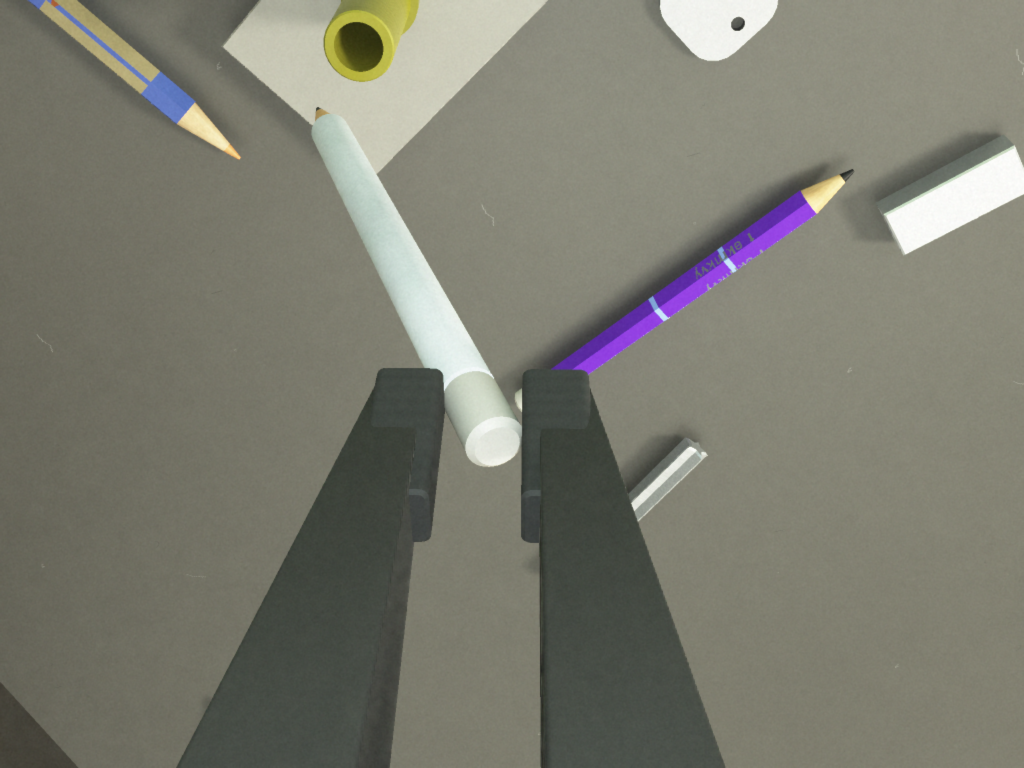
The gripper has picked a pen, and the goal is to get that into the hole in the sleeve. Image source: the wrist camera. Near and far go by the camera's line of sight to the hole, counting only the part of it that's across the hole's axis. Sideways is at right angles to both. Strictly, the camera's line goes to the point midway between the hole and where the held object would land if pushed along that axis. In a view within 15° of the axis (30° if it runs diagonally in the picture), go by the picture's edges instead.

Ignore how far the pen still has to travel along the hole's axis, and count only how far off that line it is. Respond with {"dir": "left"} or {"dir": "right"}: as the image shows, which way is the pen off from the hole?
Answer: {"dir": "left"}
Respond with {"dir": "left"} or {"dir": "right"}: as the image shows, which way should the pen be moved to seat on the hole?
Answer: {"dir": "right"}
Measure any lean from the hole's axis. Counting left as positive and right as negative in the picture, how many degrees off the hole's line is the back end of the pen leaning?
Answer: -17°
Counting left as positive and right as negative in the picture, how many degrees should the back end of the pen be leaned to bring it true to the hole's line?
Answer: 17°
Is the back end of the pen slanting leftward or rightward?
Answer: It slants rightward.
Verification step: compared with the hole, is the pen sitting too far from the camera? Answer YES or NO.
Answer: YES
